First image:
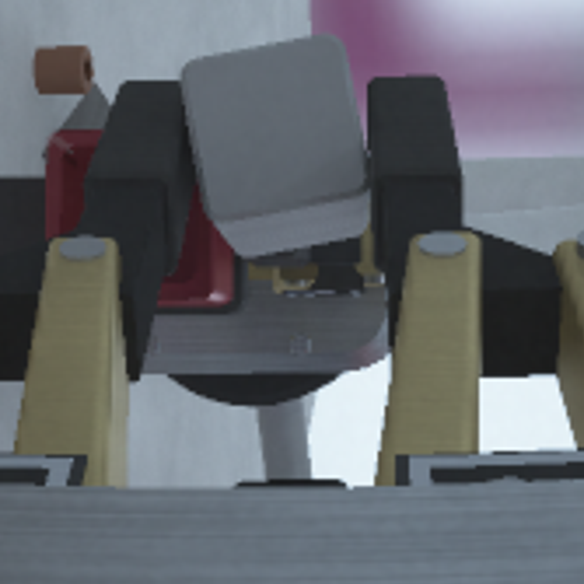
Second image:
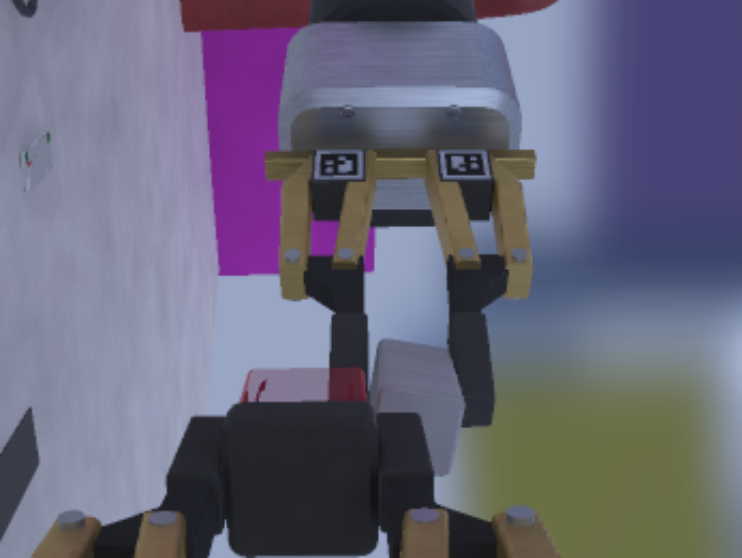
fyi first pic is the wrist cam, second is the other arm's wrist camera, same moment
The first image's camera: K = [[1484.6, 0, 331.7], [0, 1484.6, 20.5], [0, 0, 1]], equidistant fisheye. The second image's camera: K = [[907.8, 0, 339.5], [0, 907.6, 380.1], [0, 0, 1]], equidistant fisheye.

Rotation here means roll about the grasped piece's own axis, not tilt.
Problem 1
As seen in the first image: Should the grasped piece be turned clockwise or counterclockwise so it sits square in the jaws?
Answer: clockwise
